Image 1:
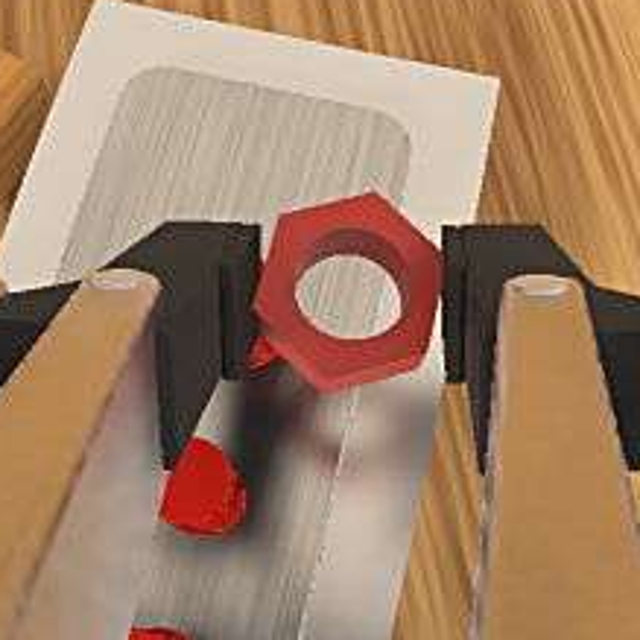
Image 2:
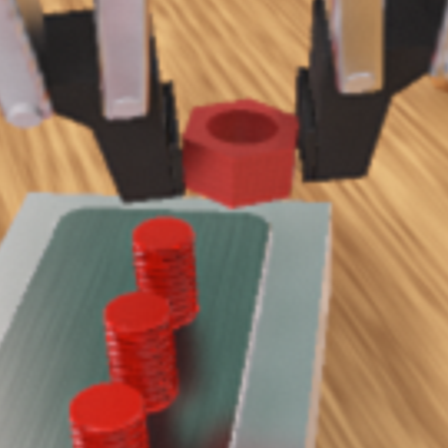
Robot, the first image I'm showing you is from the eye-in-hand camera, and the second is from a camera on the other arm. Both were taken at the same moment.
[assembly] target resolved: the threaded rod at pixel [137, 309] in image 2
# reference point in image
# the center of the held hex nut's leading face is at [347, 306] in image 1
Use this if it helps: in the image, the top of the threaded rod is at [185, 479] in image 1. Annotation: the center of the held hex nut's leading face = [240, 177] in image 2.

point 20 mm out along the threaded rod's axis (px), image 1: [158, 454]
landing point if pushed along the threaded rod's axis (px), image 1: [347, 335]
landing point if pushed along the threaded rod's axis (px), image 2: [242, 241]
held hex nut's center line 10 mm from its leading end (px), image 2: [242, 127]
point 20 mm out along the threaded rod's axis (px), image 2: [127, 207]
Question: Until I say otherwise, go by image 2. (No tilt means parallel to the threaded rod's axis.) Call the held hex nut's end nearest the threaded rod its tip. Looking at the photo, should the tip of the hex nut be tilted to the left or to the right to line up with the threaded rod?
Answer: To the right.
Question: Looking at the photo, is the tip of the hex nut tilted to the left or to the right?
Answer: To the left.
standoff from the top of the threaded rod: 13.4 mm
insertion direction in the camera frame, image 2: [0.03, 0.82, 0.57]
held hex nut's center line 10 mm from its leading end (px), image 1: [352, 283]
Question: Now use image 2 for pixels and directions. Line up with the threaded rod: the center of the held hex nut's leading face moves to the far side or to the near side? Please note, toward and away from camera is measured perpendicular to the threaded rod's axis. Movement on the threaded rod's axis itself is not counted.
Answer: near side
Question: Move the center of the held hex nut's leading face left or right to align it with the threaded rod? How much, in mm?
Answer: 19.3 mm left
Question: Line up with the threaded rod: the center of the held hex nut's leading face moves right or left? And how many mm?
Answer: 19.3 mm left
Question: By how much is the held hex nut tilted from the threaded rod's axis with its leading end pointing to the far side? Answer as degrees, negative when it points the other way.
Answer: 2
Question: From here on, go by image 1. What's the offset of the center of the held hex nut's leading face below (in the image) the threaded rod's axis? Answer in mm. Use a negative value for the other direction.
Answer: -19.8
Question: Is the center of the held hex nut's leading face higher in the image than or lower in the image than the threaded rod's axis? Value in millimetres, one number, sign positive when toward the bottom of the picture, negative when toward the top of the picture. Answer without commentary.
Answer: -19.8
